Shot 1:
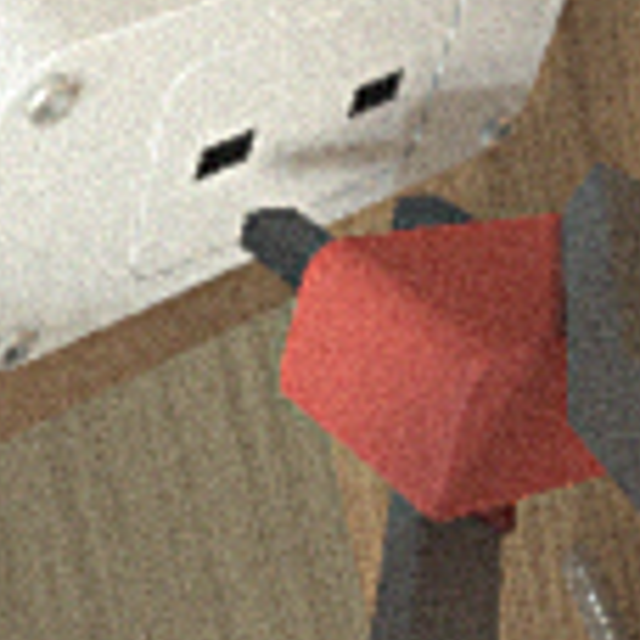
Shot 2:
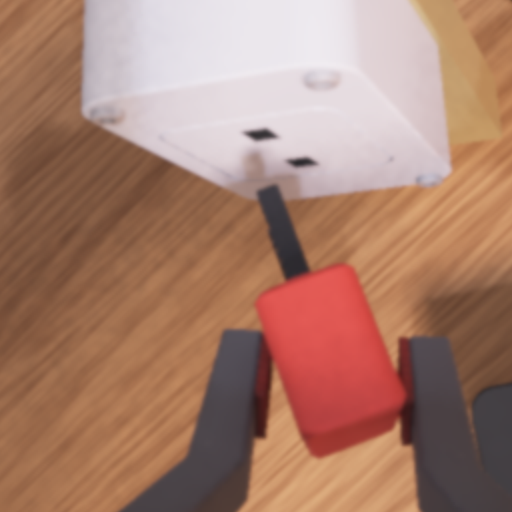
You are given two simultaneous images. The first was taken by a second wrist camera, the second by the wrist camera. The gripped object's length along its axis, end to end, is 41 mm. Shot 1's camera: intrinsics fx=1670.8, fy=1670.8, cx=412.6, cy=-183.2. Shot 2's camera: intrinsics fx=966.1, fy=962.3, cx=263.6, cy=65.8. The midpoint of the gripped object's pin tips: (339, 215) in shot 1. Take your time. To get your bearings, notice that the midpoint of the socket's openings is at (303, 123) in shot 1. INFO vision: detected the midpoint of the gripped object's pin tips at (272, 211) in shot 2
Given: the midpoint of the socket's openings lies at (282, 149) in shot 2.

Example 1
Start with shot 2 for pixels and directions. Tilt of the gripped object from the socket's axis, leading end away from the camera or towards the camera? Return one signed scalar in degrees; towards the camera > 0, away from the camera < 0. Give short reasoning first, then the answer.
If it were straight, the gripped object would be seen about 78° from end-on
It's seen about 72° from end-on
Its back end leans 78 - 72 = 6° towards the camera, so its leading end points away from the camera
Answer: -6

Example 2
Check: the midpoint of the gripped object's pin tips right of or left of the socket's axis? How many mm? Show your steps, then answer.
Leading end at (272, 211), socket at (282, 149)
Gap along the axis ≈ 12.6 mm
Pushed straight in, it lands at (269, 145)
Its miss has a component of 12.6 px left
Scale that way ≈ 5.28 px/mm
Offset = 12.6 / 5.28 = 2.4 mm
Answer: 2.4 mm left

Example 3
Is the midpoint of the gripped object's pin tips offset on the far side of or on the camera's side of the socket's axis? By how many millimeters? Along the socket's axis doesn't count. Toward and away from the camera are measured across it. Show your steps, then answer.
Shot 2: leading end at (272, 211), socket at (282, 149)
Shot 1: leading end at (339, 215), socket at (303, 123)
Let g be the gap along the axis, d the offset away from shot 2's camera, and s the offset to the right in shot 2
s ≈ -2.4 mm
In shot 2 it looks 11.2 mm out along the axis: 0.96 g + 0.27 d = 11.2
In shot 1 it looks -3.8 mm across the axis (right is positive): 0.54 d + 0.84 s = -3.8
Solving: g = 12.6 mm, d = -3.3 mm
Answer: 3.3 mm to the camera's side

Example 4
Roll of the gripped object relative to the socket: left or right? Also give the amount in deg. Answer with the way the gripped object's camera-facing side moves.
18 deg right

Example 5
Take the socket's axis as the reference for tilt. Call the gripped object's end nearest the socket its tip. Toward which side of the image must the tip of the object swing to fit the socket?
Right
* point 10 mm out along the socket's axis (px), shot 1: (354, 181)
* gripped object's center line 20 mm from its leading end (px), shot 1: (461, 300)
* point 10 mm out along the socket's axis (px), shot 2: (284, 200)
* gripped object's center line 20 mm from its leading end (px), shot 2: (311, 314)
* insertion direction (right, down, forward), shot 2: [-0.04, -0.94, 0.35]
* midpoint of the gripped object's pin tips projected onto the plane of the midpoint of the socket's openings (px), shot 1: (274, 140)
